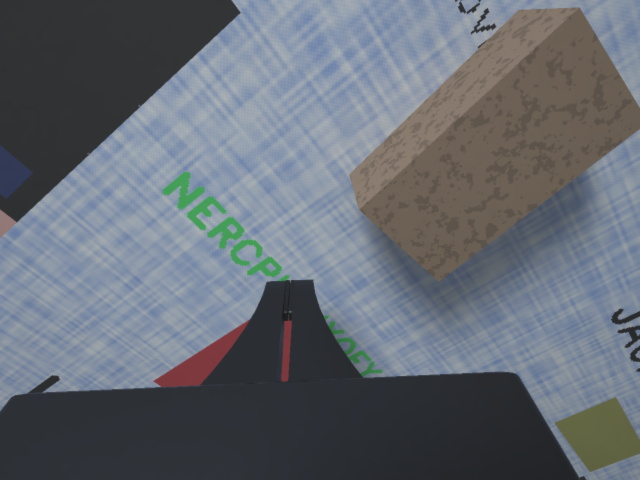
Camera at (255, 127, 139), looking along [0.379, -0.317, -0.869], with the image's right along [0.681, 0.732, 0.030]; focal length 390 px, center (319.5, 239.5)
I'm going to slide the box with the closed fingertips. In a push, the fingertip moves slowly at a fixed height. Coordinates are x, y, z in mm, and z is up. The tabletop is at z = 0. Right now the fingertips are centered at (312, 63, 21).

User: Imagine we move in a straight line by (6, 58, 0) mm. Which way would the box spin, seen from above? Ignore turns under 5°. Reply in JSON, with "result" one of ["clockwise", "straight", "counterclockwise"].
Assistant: {"result": "straight"}

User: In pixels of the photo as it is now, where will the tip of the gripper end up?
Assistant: (426, 194)

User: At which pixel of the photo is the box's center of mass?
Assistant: (476, 152)
